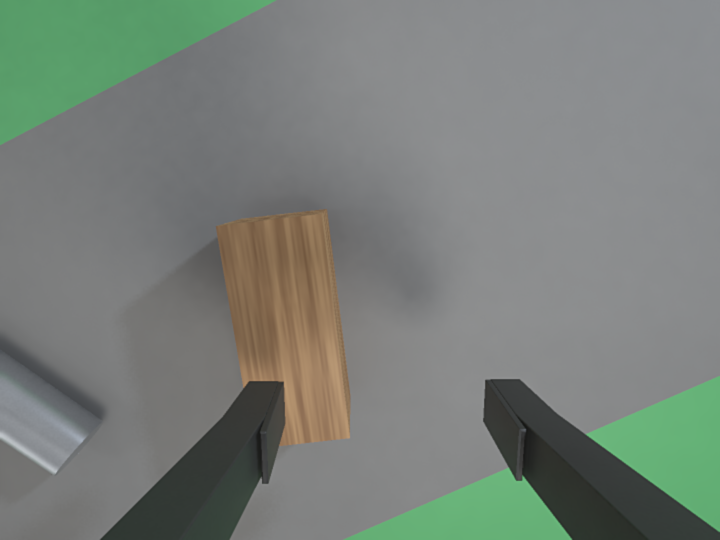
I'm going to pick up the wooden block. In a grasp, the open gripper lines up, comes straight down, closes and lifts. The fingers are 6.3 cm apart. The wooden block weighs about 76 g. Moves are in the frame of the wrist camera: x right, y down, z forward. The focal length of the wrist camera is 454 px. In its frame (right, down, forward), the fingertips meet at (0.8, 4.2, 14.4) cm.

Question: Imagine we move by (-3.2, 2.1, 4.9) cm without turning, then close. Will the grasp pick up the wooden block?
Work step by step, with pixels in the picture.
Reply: Open fingertips: (227, 417) and (376, 416)
Their height above the table: 2.2 cm
Way in: clear.
The fingers overlap it by 1.5 cm from their tips.
Width at the pads: 3.8 cm
Once gripped, the pads press on it head-on.
Weight: about 76 g
Center of mass: (292, 322), 4.1 cm horizontally from the middle of where it's gripped
The pads can hold that.
Answer: Yes

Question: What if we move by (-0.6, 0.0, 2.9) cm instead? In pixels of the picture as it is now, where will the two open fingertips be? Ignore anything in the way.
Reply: (280, 380) and (446, 378)

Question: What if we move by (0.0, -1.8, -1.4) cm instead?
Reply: (276, 354) and (497, 352)
